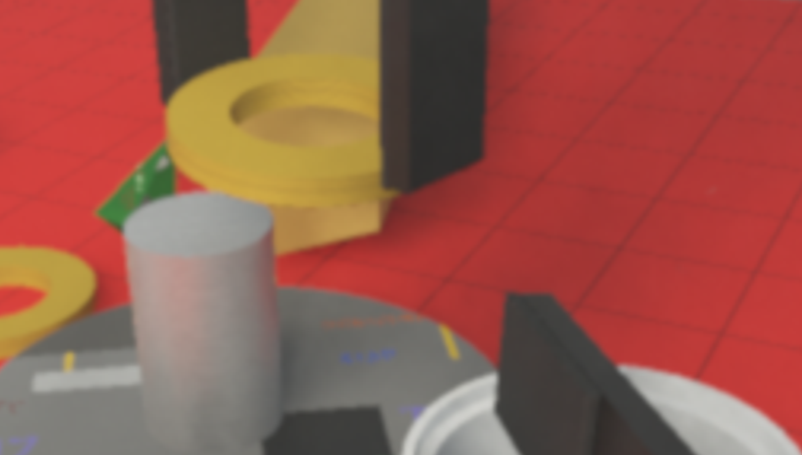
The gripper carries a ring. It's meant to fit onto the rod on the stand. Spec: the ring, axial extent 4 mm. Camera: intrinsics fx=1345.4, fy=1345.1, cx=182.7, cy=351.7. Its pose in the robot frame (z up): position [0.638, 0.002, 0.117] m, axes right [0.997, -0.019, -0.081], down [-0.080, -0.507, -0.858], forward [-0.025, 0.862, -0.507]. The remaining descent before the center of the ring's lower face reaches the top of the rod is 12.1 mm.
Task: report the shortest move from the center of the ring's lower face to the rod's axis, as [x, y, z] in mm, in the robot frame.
[-15.2, 3.8, 0.0]
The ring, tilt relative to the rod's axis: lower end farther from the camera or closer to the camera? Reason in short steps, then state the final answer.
If it were straight, the ring would be seen about 68° from end-on
It's seen about 64° from end-on
Its top leans 68 - 64 = 4° closer to the camera, so its lower end points farther from the camera
So: Farther
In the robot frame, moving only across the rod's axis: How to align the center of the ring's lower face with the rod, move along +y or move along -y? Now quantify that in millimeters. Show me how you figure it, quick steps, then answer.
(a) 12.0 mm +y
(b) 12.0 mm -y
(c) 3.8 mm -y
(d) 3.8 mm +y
Move right ≈ -15.4 mm, along [1.00, -0.04, 0.00]
Move farther from the camera ≈ 3.2 mm, along [0.04, 1.00, 0.00]
y: -15.4 × -0.04 + 3.2 × 1.0 = 3.8 mm
So: d
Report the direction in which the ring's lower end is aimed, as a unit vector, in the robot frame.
[-0.04, 0.07, -1.00]
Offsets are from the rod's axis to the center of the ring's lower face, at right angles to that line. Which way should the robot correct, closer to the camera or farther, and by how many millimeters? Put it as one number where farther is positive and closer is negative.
+3.2 mm
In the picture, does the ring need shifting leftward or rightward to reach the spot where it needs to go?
It needs shifting leftward.
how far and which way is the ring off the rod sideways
15.4 mm right
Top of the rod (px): [198, 223]
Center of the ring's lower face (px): [310, 139]
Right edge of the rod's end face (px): [272, 218]
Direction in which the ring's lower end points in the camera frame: [0.04, 0.82, 0.57]
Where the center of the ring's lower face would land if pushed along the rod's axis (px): [313, 226]
